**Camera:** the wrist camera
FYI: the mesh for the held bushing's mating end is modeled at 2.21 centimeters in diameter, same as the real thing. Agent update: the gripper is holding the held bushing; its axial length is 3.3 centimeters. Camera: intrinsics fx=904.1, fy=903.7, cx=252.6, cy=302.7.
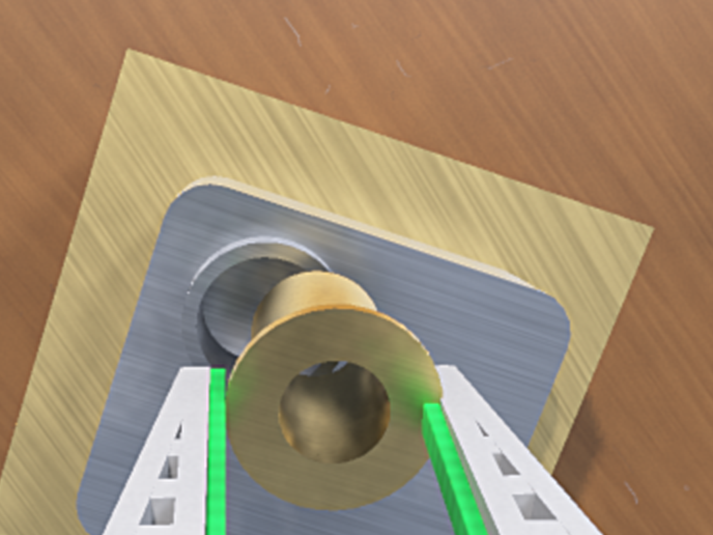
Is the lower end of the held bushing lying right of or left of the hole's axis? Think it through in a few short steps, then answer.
Leading end at (315, 334), hole at (265, 325)
Gap along the axis ≈ 5.9 mm
Pushed straight in, it lands at (313, 326)
Its miss has a component of 47.8 px right
Scale that way ≈ 5.67 px/mm
Offset = 47.8 / 5.67 = 8.4 mm
=> Right
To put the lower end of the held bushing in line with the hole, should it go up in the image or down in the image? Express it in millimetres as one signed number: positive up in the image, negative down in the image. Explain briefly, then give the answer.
Leading end at (315, 334), hole at (265, 325)
Gap along the axis ≈ 5.9 mm
Pushed straight in, it lands at (313, 326)
Its miss has a component of 1.5 px down in the image
Scale that way ≈ 5.54 px/mm
Offset = 1.5 / 5.54 = 0.3 mm
=> +0.3
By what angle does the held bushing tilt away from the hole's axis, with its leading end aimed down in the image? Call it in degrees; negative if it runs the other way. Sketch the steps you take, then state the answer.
Leading end at (315, 334)
30 mm back along its center line: (332, 405)
If it were straight, that would be at (333, 383)
The difference has a component of 22.0 px down in the image
At about 6.97 px/mm, that's 22.0 / 6.97 = 3.2 mm
Its back end leans asin(3.2 / 30) = 6° that way, so its leading end points up in the image
=> -6
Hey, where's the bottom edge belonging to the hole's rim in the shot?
(265, 391)
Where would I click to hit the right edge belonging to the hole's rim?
(333, 325)
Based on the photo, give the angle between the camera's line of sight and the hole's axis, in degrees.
13°
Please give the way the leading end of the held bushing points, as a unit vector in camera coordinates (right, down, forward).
[-0.01, -0.30, 0.96]
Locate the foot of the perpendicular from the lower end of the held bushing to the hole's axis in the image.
(266, 332)
